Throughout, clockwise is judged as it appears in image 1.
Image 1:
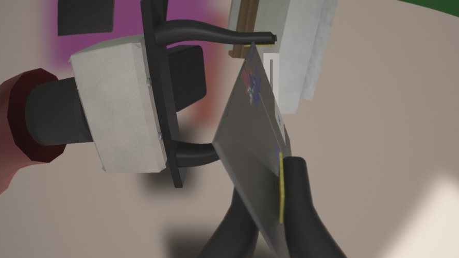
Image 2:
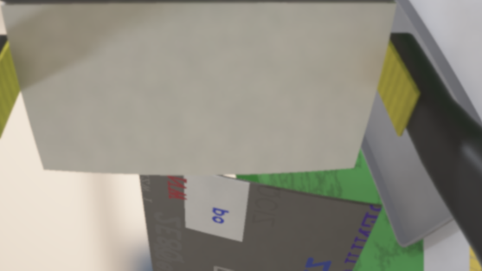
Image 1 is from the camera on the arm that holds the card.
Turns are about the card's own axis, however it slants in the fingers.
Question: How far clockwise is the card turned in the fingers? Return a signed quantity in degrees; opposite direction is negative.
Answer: -19
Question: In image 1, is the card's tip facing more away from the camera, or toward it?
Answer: away
